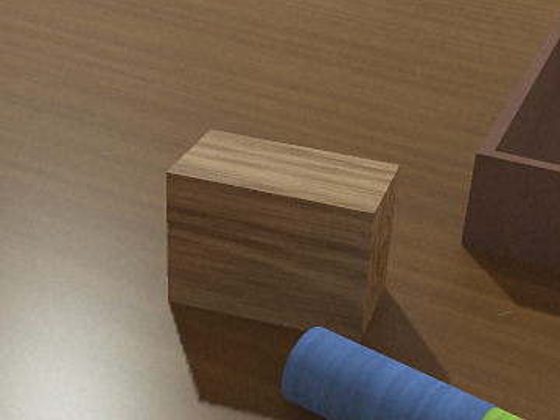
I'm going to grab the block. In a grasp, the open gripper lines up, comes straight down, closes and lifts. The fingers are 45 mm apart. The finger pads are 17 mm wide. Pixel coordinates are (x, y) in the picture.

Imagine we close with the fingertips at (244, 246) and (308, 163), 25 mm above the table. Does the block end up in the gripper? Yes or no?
Yes
